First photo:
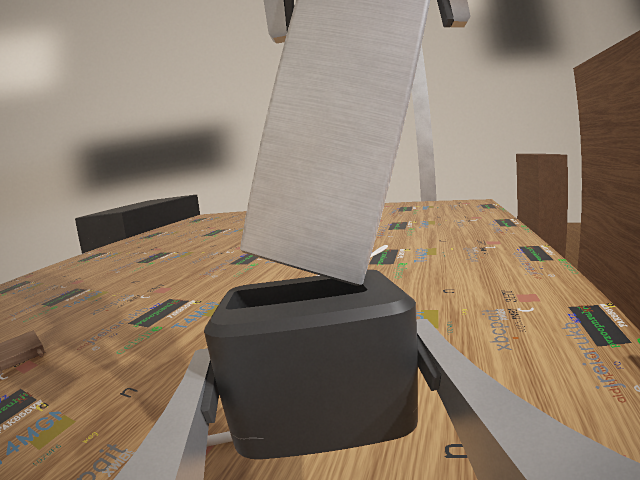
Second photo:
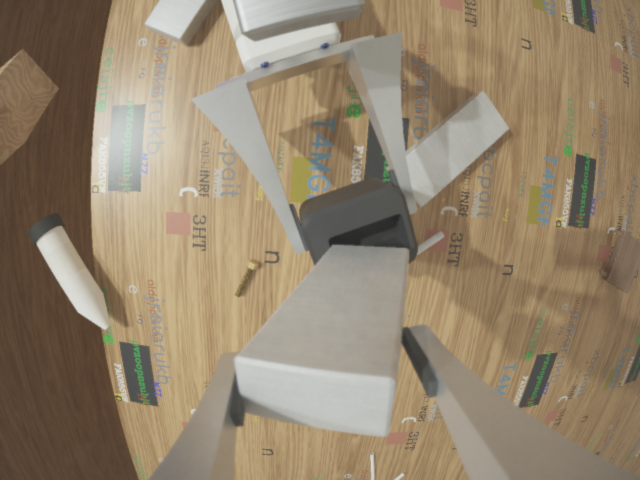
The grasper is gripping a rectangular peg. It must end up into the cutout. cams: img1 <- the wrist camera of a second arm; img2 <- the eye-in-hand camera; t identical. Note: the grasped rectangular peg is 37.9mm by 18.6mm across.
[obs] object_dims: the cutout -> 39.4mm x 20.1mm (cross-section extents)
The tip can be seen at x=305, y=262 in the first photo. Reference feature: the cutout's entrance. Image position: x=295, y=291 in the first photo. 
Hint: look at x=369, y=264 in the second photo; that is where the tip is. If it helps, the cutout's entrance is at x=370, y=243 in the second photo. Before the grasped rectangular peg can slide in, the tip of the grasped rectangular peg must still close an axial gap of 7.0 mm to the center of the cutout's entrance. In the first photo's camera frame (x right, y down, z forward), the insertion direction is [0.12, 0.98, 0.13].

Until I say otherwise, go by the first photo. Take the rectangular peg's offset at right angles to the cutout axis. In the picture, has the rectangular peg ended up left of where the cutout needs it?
No

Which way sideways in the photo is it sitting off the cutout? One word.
right
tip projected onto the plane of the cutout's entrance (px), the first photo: x=308, y=283
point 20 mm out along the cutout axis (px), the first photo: x=286, y=224
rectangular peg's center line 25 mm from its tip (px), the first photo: x=323, y=183

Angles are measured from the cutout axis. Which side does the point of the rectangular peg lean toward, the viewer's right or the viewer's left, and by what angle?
The viewer's left, 18.9°
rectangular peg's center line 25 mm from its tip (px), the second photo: x=362, y=282

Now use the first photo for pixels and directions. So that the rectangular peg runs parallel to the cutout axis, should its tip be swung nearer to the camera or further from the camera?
nearer

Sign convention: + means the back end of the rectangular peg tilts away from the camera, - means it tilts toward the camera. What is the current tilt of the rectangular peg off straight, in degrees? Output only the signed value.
-7.9
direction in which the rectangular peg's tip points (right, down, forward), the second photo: [0.26, -0.25, 0.93]
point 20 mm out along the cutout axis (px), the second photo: x=380, y=256
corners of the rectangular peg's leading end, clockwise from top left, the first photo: x=241, y=252, x=261, y=241, x=363, y=270, x=358, y=286

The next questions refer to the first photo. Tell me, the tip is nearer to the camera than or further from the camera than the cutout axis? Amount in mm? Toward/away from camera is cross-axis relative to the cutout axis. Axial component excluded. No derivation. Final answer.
7.4 mm further

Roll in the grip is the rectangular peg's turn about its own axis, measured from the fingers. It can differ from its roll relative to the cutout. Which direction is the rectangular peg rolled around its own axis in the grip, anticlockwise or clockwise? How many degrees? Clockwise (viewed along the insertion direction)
5.9° clockwise
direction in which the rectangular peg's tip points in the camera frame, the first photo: [-0.22, 0.95, 0.23]

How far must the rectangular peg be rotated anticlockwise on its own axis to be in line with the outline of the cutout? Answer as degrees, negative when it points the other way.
17.1

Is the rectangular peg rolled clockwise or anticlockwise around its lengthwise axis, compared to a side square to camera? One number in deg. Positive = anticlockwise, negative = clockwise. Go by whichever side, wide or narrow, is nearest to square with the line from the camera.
-10.6
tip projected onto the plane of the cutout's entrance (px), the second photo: x=366, y=259

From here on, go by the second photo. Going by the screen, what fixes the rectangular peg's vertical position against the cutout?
Bring it higher
